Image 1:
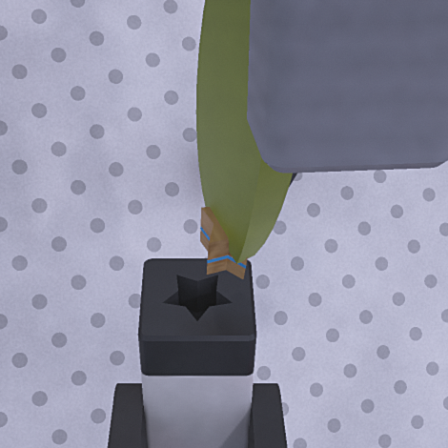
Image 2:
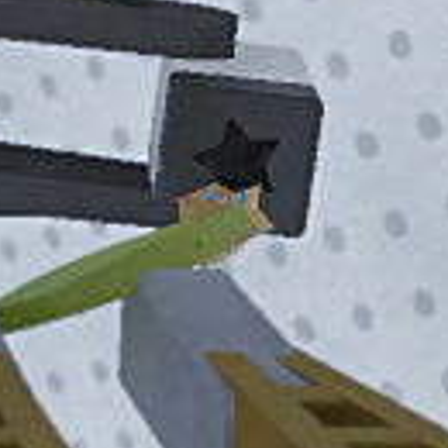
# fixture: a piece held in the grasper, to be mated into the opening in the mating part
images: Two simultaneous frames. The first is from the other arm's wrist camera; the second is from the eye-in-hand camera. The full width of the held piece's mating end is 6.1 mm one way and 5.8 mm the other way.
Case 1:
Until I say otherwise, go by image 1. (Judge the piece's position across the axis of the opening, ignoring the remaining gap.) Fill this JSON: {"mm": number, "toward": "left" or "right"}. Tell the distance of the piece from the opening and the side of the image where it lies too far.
{"mm": 3, "toward": "right"}
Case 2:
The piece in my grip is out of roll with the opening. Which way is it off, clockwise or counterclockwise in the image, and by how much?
Counterclockwise, by 28.2°.
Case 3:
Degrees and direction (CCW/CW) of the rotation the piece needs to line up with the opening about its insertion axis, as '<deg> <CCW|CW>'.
28.2 CW
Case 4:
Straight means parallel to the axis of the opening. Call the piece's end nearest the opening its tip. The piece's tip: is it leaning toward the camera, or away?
away
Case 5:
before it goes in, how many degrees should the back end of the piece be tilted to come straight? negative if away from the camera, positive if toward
-25.3°
